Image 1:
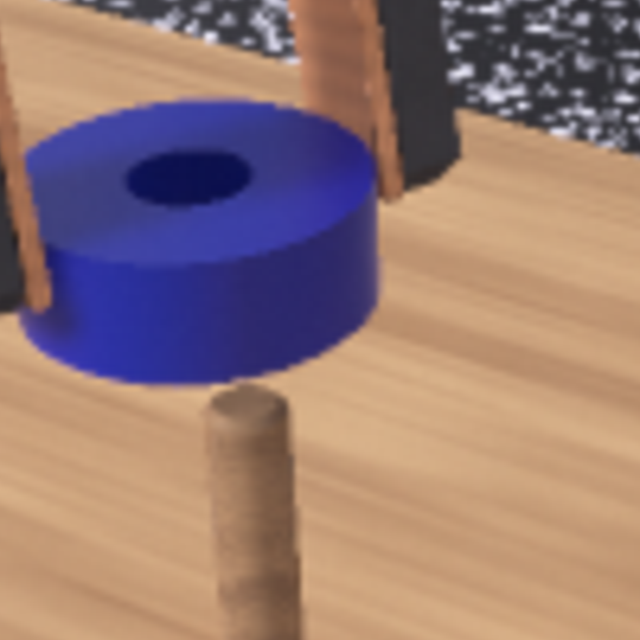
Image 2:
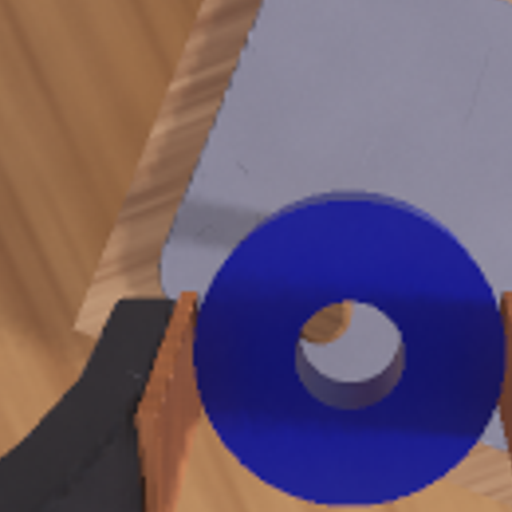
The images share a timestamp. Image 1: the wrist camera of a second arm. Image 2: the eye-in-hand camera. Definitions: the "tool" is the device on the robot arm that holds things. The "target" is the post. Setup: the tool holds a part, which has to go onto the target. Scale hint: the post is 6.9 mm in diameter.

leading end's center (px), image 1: [199, 297]
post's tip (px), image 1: [245, 401]
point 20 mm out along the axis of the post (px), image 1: [228, 173]
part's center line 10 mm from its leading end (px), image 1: [189, 179]
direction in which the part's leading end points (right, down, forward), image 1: [0.05, 0.84, 0.54]
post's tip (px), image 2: [319, 313]
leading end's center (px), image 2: [350, 333]
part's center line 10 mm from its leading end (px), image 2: [349, 355]
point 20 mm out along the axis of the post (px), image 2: [313, 352]
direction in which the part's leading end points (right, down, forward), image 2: [0.01, -0.12, 0.99]
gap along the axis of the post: 0.010 m
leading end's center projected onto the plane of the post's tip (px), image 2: [350, 314]
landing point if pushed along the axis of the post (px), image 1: [208, 413]
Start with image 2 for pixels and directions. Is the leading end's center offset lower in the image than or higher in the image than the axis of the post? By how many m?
0.000 m
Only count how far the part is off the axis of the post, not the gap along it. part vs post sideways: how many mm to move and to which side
3 mm, left
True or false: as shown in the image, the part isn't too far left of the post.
True
